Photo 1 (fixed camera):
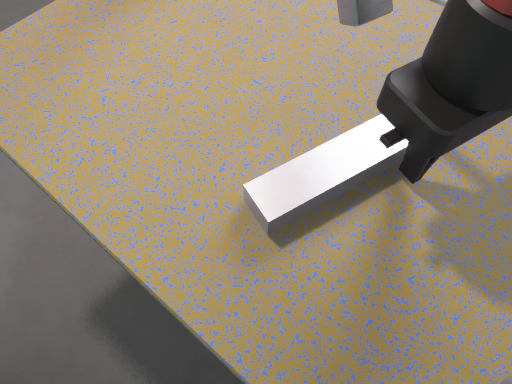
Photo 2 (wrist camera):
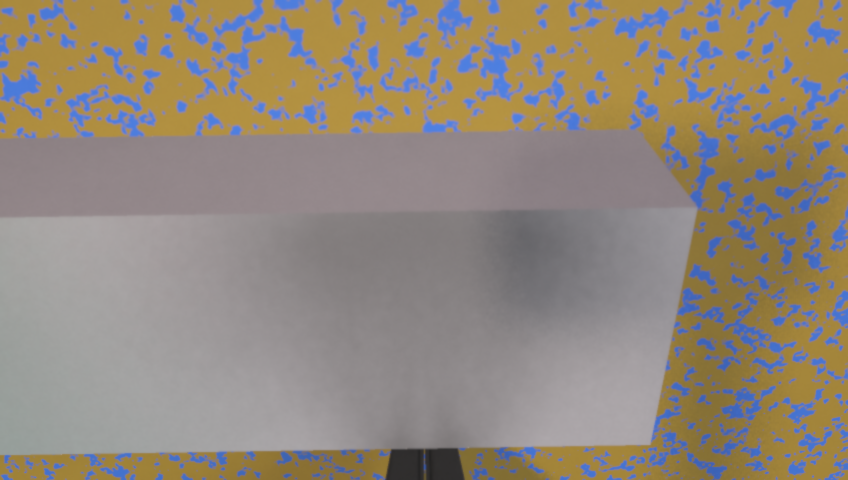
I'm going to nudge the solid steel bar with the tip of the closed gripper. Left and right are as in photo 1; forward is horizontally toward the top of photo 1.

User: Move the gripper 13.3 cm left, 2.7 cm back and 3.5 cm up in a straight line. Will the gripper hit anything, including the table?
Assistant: Yes.
